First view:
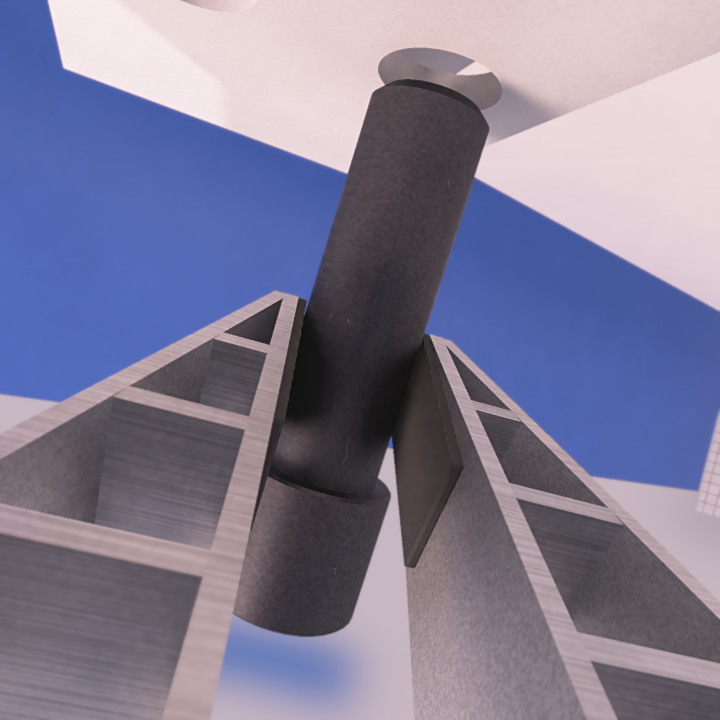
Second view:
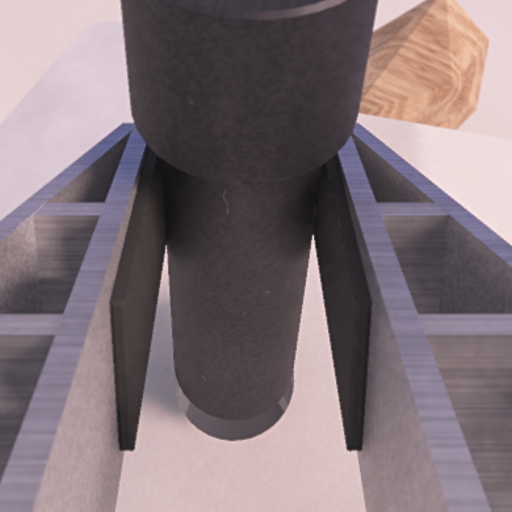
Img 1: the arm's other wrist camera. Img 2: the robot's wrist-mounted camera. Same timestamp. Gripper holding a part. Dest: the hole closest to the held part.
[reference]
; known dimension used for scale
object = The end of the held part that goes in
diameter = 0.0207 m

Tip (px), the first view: [433, 103]
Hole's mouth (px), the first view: [439, 83]
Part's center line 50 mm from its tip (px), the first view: [345, 385]
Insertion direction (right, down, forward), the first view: [0.24, -0.97, -0.02]
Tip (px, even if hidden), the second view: [233, 365]
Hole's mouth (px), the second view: [234, 377]
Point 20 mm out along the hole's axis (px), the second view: [230, 326]
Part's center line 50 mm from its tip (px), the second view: [241, 181]
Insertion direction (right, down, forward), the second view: [0.03, 0.70, 0.71]
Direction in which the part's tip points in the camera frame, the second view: [-0.02, 0.75, 0.66]
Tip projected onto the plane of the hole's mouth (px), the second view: [234, 372]
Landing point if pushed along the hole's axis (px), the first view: [437, 85]

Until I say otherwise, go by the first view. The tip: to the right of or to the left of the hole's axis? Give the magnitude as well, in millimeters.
Left, 0.1 mm

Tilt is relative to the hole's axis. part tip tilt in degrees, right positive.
4

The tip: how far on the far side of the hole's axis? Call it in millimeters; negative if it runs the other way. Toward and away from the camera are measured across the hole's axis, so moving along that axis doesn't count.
0.8

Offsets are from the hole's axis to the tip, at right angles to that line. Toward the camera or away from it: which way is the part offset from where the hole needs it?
Away

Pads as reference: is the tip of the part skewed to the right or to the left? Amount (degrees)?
Right, 1 deg

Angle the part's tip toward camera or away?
away

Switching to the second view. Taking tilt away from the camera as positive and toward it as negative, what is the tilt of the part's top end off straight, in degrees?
+4°

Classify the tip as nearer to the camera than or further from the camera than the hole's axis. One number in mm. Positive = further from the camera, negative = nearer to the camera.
0.9

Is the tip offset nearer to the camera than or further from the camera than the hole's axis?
Further
